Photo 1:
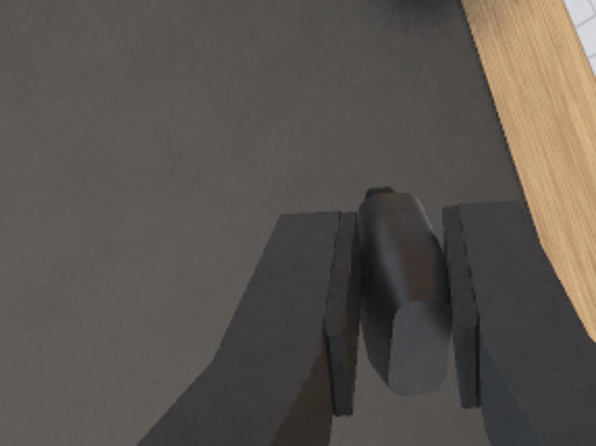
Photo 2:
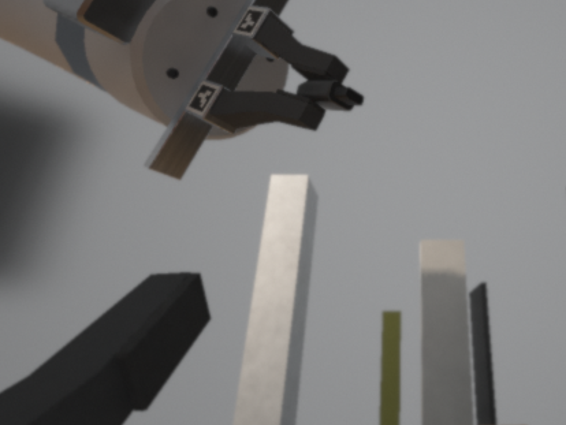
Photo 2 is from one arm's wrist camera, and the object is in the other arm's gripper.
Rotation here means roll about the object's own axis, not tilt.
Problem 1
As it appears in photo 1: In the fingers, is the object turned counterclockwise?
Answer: no

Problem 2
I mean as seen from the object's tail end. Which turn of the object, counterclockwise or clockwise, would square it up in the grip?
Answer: counterclockwise
